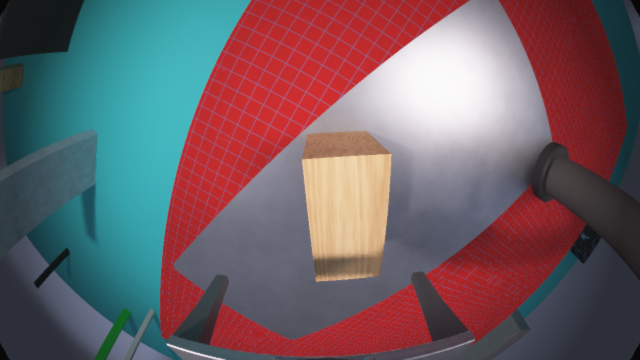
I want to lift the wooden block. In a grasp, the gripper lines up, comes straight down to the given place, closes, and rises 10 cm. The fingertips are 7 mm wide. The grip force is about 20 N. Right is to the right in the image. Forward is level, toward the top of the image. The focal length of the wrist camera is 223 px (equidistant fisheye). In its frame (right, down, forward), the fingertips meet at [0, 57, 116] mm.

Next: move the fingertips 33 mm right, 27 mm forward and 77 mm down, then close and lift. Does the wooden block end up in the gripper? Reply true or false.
true
